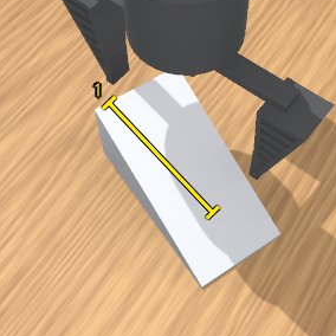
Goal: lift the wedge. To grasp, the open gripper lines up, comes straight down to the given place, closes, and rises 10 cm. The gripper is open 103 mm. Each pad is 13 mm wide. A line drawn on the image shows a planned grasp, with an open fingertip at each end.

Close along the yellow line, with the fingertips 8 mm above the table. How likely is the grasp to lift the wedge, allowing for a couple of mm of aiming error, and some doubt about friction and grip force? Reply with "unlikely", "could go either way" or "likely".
unlikely
